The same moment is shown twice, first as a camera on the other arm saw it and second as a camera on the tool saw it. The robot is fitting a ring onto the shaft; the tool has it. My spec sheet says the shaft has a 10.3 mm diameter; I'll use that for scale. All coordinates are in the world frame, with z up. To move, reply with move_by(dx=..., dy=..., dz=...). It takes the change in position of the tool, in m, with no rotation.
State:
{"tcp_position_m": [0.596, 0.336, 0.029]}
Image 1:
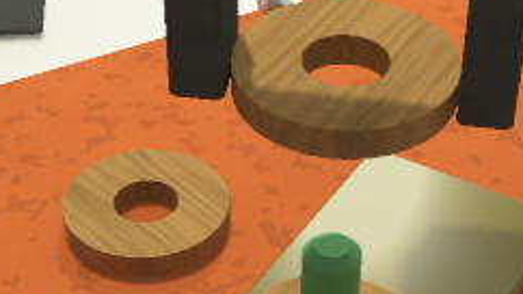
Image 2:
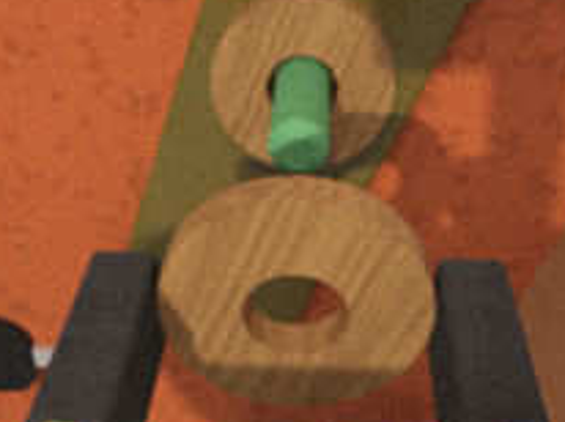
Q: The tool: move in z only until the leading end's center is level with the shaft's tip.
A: move_by(dx=0.000, dy=0.000, dz=-0.033)

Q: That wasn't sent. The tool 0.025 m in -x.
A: move_by(dx=-0.025, dy=0.000, dz=0.000)
